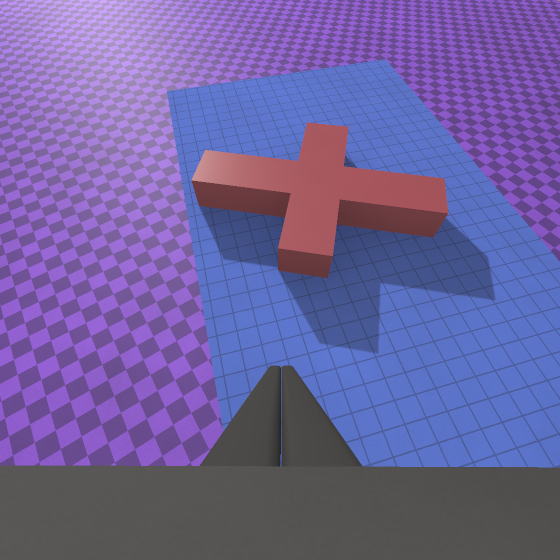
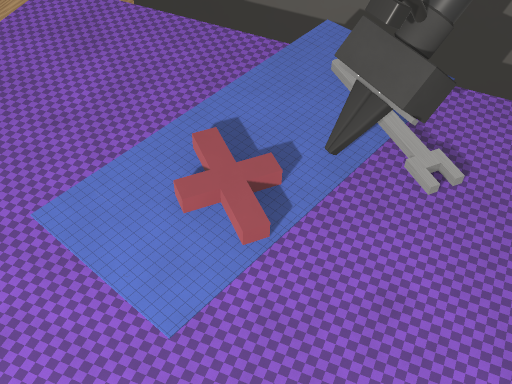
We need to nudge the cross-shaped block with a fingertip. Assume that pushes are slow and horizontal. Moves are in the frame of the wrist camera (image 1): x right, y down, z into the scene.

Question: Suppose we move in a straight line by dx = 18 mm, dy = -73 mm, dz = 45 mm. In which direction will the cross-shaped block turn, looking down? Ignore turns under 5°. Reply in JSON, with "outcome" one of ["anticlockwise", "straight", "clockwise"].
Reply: {"outcome": "straight"}
